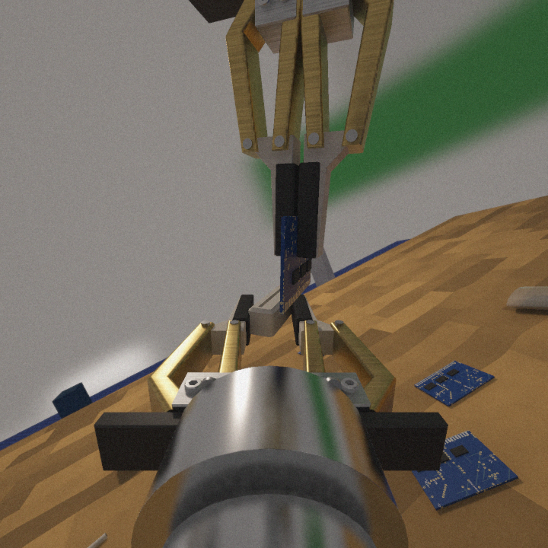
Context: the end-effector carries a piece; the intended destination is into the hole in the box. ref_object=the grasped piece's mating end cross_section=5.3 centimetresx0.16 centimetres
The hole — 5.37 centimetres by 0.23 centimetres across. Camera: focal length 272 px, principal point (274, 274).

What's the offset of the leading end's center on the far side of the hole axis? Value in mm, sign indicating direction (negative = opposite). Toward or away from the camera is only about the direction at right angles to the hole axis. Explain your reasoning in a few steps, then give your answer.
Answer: Leading end at (297, 296), hole at (275, 294)
Gap along the axis ≈ 11.7 mm
Pushed straight in, it lands at (296, 317)
Its miss has a component of 22.9 px to the near side
Scale that way ≈ 0.57 px/mm
Offset = 22.9 / 0.57 = 40.2 mm
So: -40.2
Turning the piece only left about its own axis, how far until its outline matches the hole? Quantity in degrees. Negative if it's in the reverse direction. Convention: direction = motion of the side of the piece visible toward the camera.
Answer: 0
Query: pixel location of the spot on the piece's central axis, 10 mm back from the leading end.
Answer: (298, 277)
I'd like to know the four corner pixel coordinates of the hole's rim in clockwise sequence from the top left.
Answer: (257, 306), (285, 284), (288, 284), (261, 307)
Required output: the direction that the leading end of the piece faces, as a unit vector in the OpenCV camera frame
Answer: [-0.01, 0.97, 0.23]
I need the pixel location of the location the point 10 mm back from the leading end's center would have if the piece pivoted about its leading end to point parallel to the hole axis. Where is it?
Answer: (298, 277)
